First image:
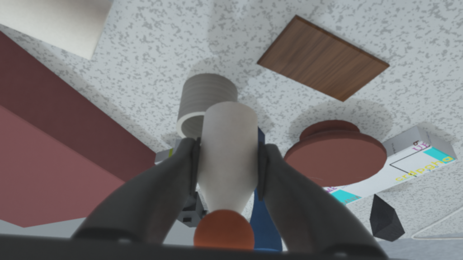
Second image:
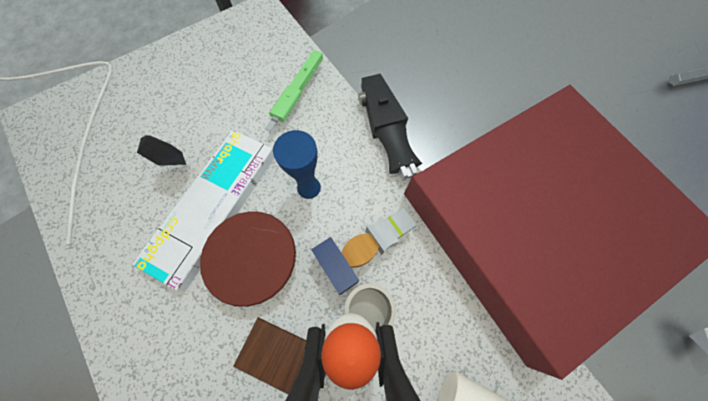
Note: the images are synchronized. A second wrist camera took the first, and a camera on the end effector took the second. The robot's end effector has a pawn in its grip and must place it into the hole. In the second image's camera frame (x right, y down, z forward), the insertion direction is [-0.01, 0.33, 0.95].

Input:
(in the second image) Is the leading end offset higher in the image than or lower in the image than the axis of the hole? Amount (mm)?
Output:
Lower, 12.7 mm
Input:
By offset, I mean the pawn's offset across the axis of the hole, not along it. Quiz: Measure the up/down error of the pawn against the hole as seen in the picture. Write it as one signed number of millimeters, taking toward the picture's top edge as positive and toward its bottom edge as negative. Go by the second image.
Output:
-12.7 mm
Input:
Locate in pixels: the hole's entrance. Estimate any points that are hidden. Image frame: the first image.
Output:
(206, 130)
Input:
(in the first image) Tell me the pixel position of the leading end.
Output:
(230, 118)
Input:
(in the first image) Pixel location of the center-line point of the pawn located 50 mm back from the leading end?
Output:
(224, 237)
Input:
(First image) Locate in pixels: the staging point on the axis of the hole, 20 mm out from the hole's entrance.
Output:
(201, 169)
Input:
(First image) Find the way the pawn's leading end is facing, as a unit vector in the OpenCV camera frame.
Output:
[0.04, -0.81, 0.58]
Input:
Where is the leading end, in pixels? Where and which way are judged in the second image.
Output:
(350, 336)
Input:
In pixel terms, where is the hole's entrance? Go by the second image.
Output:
(370, 310)
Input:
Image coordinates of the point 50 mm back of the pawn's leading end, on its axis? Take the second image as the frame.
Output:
(351, 354)
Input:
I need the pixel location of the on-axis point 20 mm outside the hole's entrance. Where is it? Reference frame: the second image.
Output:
(373, 311)
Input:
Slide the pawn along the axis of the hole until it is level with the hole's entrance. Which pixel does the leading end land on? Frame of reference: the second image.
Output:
(350, 336)
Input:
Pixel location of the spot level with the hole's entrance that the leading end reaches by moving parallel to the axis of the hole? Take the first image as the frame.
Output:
(231, 115)
